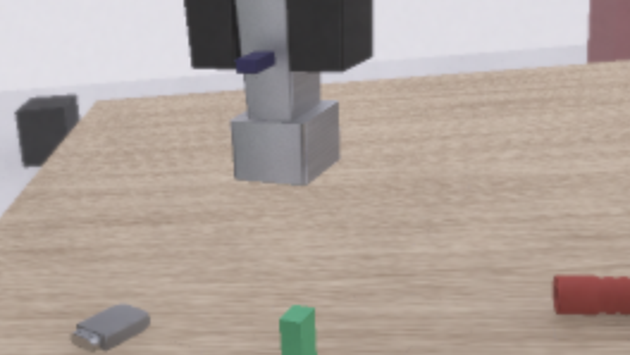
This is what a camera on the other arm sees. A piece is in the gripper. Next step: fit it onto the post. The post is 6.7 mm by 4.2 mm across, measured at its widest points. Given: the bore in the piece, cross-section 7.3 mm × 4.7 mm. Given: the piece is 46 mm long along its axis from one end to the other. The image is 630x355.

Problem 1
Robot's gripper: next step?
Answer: It's lined up and straight, so guide it straight on.
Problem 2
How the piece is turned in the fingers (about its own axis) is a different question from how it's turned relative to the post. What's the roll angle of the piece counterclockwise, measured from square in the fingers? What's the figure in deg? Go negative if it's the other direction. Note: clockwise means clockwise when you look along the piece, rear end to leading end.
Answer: 4
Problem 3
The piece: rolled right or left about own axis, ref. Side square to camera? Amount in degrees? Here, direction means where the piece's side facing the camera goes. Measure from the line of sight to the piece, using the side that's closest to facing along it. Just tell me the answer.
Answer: Left, 24°
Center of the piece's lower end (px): [288, 169]
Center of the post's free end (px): [296, 313]
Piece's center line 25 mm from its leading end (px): [279, 29]
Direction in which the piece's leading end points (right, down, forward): [0.13, 0.95, 0.30]
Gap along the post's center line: 28.3 mm
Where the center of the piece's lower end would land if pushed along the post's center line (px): [296, 314]
